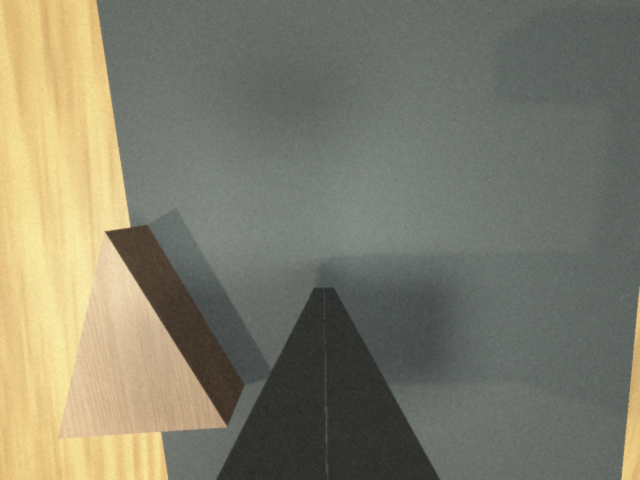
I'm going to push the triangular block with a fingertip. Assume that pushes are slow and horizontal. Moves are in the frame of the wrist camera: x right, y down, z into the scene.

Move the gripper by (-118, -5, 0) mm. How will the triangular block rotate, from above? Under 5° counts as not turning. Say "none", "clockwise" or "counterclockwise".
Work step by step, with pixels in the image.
The push goes from (324, 298) to (55, 286).
In the image, it goes mostly left.
The center of mass is at (150, 352). Projected to the push's height, it's at (138, 362).
The push's line passes above the center of mass.
Pushing left, above the center of mass, turns it counterclockwise.
Answer: counterclockwise
